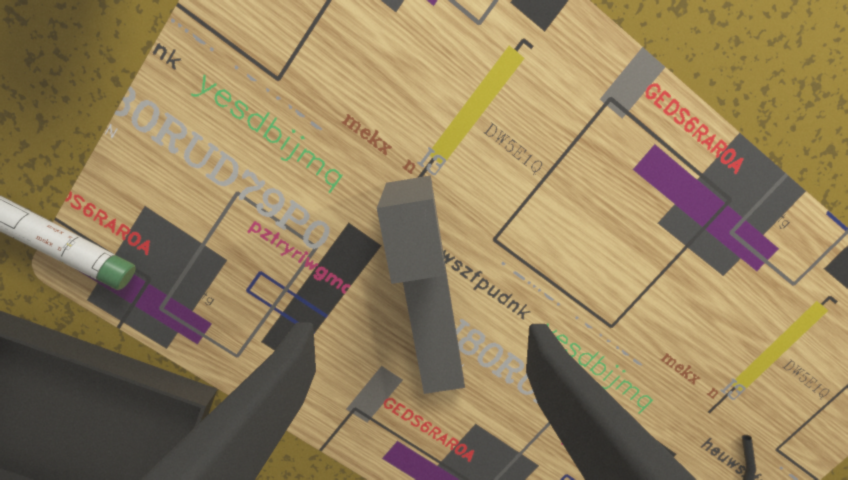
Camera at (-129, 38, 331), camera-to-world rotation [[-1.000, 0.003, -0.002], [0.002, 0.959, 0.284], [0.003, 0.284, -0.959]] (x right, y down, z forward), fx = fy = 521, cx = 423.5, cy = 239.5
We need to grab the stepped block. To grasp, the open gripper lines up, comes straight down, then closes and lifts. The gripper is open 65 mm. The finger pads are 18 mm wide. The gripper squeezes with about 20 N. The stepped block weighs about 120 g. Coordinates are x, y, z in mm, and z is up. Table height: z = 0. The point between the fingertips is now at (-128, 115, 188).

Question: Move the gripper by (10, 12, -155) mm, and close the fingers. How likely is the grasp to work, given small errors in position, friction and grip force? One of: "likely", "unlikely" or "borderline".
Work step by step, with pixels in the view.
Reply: Open fingertips: (350, 241) and (459, 241)
Their height above the table: 33 mm
Way in: clear.
The fingers overlap it by 40 mm from their tips.
Width at the pads: 31 mm
Once gripped, the pads press on it about 5° from head-on.
Weight: about 120 g
Center of mass: (419, 258), 11 mm horizontally from the middle of where it's gripped
The pads can hold that.
Answer: likely

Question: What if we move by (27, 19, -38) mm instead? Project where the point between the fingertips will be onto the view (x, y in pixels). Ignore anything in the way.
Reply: (350, 344)

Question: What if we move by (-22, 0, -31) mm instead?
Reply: (481, 307)

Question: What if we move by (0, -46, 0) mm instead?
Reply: (420, 202)

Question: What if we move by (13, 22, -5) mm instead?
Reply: (382, 403)

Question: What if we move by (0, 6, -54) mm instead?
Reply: (421, 298)

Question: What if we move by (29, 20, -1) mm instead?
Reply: (329, 405)

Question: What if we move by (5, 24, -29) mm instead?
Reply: (408, 370)

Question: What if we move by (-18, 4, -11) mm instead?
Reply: (474, 342)
